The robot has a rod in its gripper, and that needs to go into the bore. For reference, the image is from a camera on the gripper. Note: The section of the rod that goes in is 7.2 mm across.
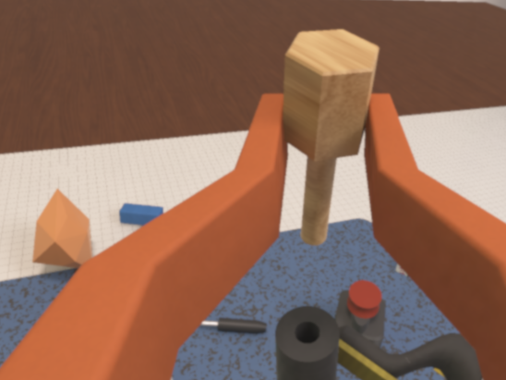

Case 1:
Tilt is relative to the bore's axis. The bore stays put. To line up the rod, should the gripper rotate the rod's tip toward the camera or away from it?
Rotate the tip 7° toward the camera.
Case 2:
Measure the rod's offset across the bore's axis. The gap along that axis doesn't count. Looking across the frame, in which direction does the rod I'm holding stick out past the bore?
To the right.
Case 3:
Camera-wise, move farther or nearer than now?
Nearer
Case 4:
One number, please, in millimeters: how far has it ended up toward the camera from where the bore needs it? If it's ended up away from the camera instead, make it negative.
-9 mm
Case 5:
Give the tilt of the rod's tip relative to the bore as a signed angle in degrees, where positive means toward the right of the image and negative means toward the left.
-3°
